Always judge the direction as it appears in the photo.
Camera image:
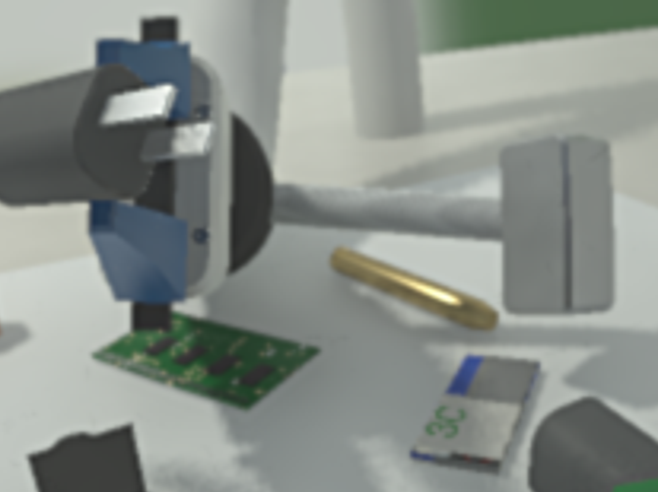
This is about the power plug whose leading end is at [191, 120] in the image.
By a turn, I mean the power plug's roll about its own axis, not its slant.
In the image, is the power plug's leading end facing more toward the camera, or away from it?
Toward
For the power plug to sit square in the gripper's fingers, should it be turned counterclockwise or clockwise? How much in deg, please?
23 degrees counterclockwise
